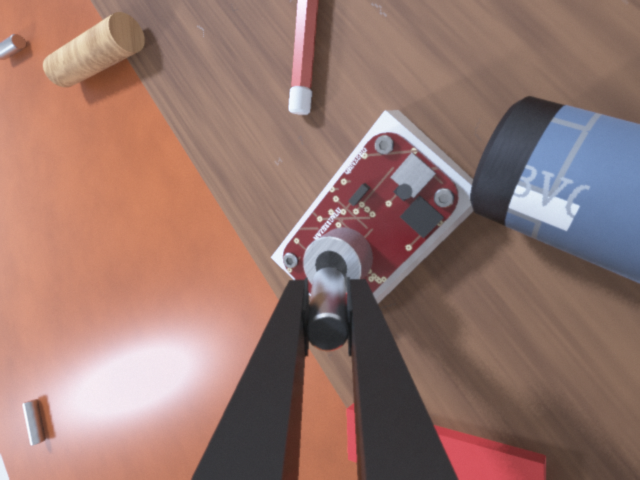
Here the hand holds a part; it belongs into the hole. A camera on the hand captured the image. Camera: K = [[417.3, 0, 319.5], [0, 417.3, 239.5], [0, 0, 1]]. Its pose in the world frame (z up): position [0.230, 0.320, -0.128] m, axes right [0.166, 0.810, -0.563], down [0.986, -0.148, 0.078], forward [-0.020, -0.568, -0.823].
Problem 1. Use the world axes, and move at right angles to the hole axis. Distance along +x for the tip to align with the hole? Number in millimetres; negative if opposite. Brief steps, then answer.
Move right ≈ 0.0 mm, along [0.27, 0.94, -0.19]
Move toward the bottom of the picture ≈ -4.7 mm, along [0.94, -0.30, -0.15]
x: 0.0 × 0.27 + -4.7 × 0.94 = -4.4 mm
Answer: -4.4

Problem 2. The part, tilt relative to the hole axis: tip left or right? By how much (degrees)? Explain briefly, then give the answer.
Tip at (328, 282)
30 mm back along its center line: (327, 322)
If it were straight, that would be at (287, 319)
The difference has a component of 37.7 px right
At about 3.37 px/mm, that's 37.7 / 3.37 = 11.2 mm
Its back end leans asin(11.2 / 30) = 22° that way, so its tip points left
Answer: 22 degrees left

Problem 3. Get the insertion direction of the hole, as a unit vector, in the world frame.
[-0.20, -0.14, -0.97]

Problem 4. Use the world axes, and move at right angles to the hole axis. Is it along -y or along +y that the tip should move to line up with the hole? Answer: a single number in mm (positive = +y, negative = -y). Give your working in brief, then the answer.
Move right ≈ 0.0 mm, along [0.27, 0.94, -0.19]
Move toward the bottom of the picture ≈ -4.7 mm, along [0.94, -0.30, -0.15]
y: 0.0 × 0.94 + -4.7 × -0.3 = 1.4 mm
Answer: 1.4

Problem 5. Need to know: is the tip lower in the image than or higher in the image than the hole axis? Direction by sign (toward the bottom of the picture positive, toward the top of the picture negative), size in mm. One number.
4.7

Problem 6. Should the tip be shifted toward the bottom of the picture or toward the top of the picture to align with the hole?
Up

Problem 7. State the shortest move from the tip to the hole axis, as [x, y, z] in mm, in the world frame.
[-4.5, 1.4, 0.7]

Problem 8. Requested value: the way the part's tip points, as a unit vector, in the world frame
[-0.28, -0.48, -0.83]

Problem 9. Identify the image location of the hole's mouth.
(330, 267)

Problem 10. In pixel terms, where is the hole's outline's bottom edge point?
(330, 283)

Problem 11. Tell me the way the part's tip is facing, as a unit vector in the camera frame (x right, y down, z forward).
[0.03, -0.27, 0.96]

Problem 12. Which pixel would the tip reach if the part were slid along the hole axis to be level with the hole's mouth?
(330, 280)
